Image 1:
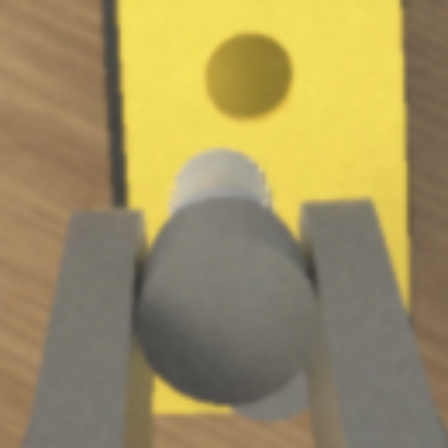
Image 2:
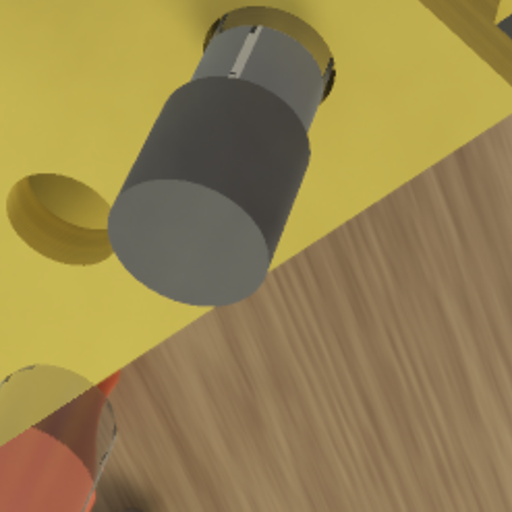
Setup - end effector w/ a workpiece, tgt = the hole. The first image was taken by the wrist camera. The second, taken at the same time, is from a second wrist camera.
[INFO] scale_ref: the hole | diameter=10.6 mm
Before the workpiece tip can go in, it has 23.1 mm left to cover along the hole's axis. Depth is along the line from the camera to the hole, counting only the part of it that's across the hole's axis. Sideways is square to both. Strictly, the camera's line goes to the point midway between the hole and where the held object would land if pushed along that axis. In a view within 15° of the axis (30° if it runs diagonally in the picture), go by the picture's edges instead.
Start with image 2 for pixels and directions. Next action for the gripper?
Move the workpiece 6.6 mm left and 7.0 mm away from the camera. Then guide it straight in.
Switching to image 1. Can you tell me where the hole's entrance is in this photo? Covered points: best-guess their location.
(250, 77)
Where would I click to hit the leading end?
(221, 194)
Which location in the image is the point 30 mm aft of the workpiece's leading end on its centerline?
(225, 287)
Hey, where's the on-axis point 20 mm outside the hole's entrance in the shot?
(257, 99)
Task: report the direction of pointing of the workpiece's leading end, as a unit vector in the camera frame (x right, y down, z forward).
[-0.03, -0.01, 1.00]
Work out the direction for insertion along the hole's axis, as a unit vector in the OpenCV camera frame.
[-0.03, 0.00, 1.00]
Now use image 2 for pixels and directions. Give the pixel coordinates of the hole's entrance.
(62, 220)
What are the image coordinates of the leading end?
(60, 406)
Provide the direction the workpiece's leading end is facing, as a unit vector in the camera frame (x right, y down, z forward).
[0.28, -0.56, 0.78]
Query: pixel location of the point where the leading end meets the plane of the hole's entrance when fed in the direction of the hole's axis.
(157, 205)
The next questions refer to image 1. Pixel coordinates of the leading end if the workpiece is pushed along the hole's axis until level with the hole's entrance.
(219, 153)
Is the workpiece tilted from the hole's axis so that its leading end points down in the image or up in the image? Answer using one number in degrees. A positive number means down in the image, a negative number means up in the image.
0
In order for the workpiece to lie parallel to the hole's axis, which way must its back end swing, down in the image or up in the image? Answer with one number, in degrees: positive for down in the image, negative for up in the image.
0
